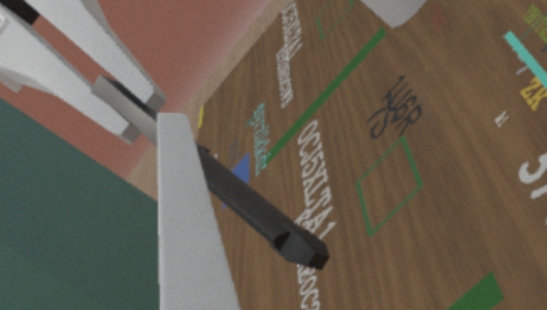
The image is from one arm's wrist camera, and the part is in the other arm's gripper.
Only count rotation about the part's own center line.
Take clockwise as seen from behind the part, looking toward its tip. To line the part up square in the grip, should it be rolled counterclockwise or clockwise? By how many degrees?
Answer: Counterclockwise, 12°
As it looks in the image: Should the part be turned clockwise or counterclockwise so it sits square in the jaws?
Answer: Clockwise
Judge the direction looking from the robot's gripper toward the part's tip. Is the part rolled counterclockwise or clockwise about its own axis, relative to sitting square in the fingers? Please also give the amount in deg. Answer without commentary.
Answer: Clockwise, 12°
